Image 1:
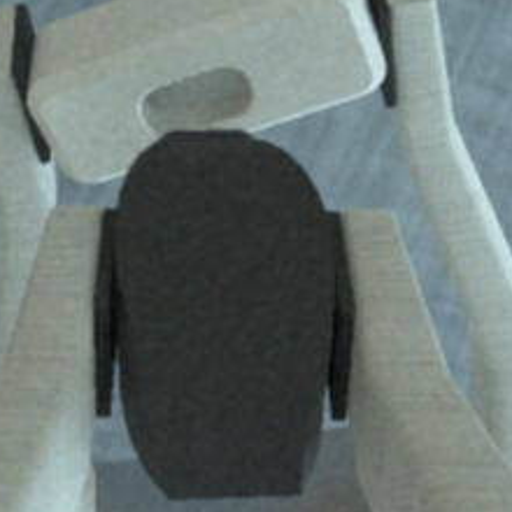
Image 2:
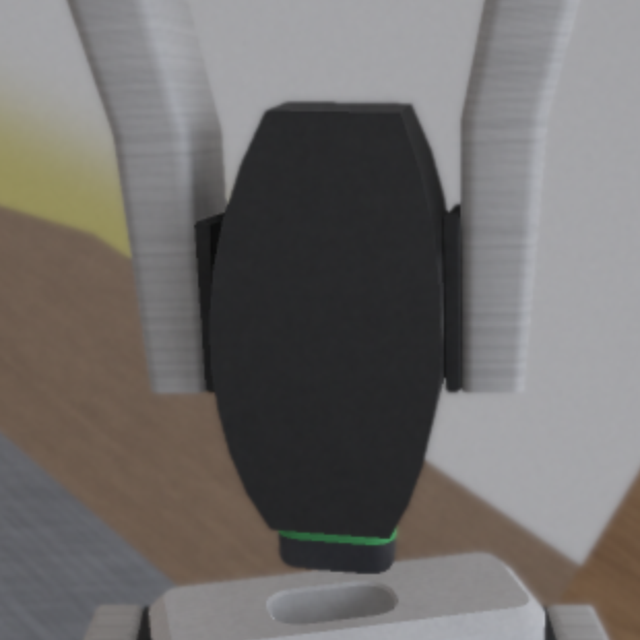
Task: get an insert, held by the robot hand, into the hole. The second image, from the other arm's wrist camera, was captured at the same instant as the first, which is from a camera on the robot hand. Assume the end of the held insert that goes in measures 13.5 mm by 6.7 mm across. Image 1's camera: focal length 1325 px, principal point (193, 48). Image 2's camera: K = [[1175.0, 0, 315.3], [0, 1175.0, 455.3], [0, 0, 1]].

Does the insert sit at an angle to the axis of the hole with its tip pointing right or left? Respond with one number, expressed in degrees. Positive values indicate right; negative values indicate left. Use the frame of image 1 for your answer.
-1.2
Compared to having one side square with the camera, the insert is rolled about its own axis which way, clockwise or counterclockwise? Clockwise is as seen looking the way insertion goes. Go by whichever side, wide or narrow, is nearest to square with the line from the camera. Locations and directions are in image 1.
Clockwise
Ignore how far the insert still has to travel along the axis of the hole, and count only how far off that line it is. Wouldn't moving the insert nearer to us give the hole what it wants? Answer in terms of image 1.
Yes
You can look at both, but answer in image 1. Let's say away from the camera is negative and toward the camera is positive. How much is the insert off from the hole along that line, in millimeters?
-2.4 mm
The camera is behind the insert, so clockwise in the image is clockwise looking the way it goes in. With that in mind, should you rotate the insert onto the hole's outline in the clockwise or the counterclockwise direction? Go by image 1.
Rotate it in the counterclockwise direction.
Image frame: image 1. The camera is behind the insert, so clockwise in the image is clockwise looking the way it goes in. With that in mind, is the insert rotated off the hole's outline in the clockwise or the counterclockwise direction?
It's rotated off in the clockwise direction.
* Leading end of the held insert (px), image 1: (205, 149)
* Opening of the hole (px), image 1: (196, 104)
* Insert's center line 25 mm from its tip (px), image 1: (218, 280)
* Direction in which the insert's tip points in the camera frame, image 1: [-0.05, -0.53, 0.84]
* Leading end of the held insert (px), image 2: (336, 559)
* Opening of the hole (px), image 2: (332, 601)
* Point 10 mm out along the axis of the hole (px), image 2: (330, 526)
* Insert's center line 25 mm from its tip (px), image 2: (338, 351)
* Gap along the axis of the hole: 7.0 mm
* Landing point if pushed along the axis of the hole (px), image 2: (337, 612)
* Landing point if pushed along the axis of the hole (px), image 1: (203, 118)
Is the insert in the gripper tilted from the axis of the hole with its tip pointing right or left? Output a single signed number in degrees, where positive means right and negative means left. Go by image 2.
-1.2
